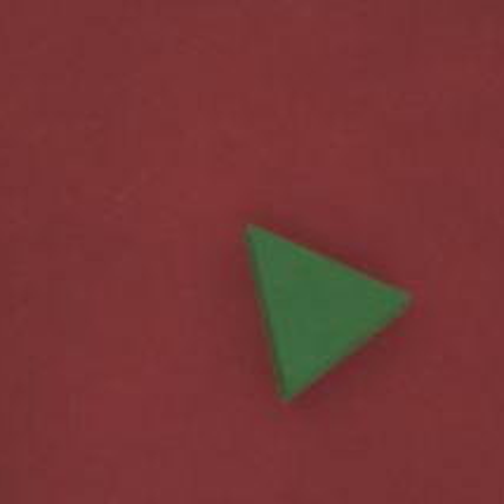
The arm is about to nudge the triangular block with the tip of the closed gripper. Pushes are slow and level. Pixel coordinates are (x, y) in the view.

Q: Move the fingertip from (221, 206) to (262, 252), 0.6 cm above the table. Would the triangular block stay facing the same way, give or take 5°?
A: Yes
